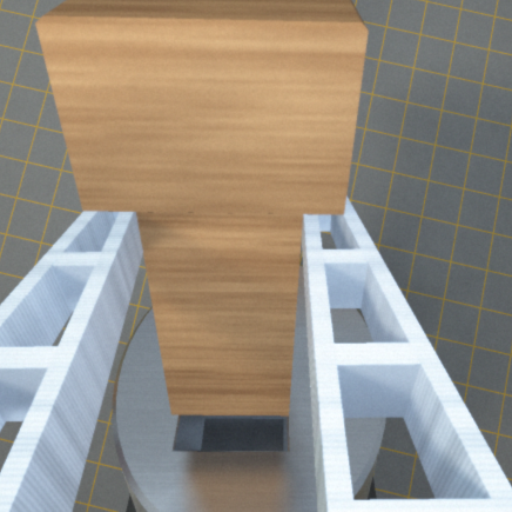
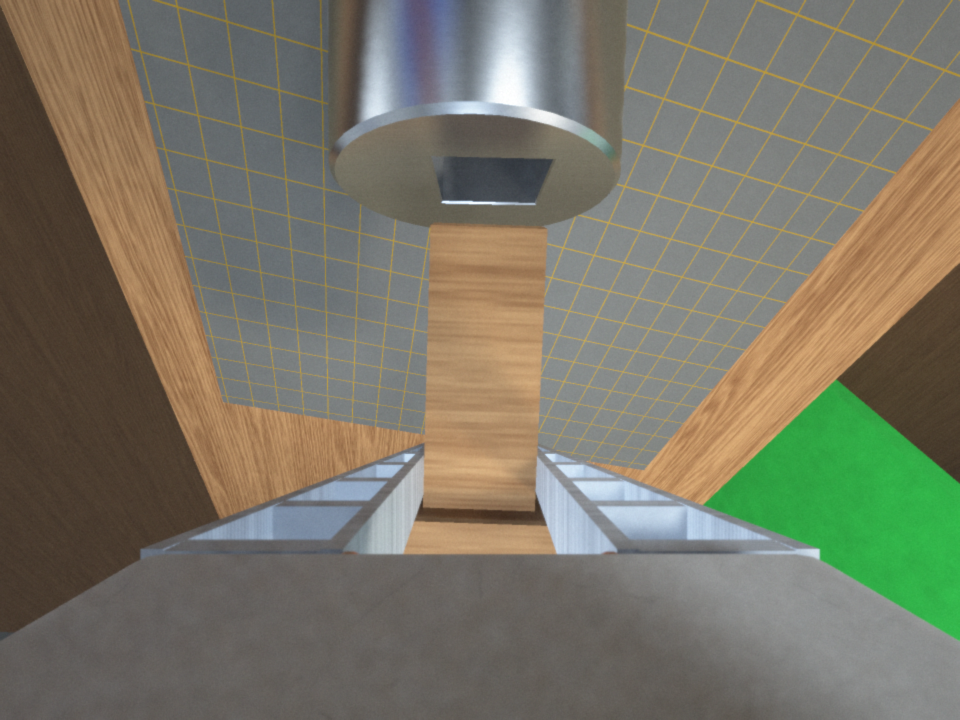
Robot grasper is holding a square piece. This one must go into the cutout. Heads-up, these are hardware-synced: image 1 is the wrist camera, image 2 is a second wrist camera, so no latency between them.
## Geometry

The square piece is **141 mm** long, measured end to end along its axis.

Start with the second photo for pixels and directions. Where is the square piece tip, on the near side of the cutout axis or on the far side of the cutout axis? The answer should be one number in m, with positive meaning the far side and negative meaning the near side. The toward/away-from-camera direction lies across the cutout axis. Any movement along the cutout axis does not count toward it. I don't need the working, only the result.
0.0000
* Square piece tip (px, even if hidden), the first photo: [235, 357]
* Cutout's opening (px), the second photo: [490, 184]
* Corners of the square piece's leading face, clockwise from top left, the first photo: [194, 311], [283, 312], [285, 413], [176, 412]
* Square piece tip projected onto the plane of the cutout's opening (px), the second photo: [489, 184]
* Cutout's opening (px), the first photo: [235, 387]
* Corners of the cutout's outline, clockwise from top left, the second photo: [430, 157], [553, 159], [534, 204], [442, 202]
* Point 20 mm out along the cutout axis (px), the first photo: [233, 358]
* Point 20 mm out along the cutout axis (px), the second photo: [489, 237]
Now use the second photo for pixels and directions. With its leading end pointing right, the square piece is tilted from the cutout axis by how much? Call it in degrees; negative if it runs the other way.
1
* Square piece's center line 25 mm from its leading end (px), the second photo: [485, 304]
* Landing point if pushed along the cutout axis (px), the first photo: [237, 387]
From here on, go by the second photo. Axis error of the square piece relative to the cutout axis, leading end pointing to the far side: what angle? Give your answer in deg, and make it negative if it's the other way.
0
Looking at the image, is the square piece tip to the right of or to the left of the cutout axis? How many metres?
Left, 0.0005 m
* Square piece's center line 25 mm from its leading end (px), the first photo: [233, 315]
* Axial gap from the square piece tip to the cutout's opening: 0.0207 m
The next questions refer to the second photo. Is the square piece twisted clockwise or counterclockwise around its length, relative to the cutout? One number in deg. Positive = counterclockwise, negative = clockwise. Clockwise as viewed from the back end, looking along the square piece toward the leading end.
0
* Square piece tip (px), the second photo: [487, 239]
